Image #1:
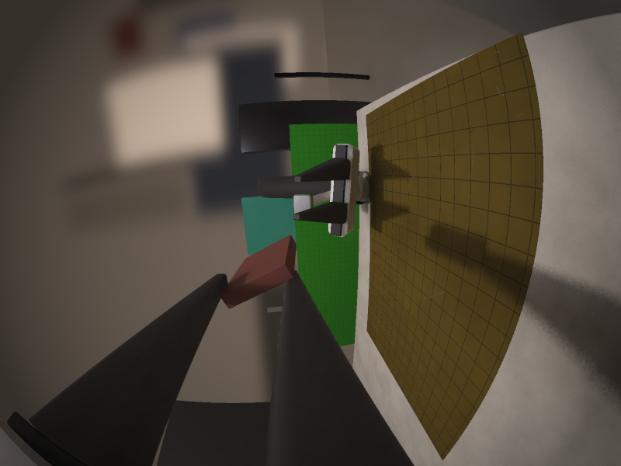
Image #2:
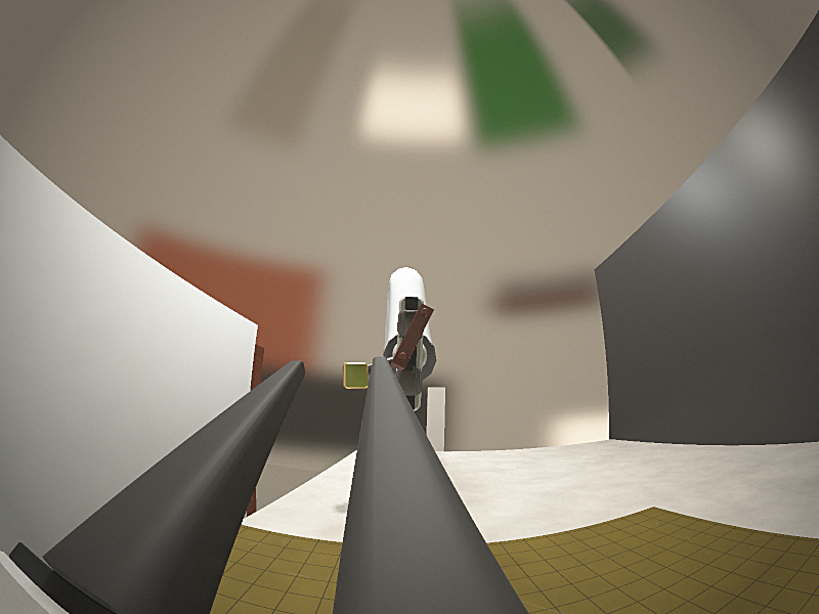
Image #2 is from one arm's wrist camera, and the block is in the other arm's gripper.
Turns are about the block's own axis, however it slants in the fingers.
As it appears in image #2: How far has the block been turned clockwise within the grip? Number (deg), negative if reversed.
24
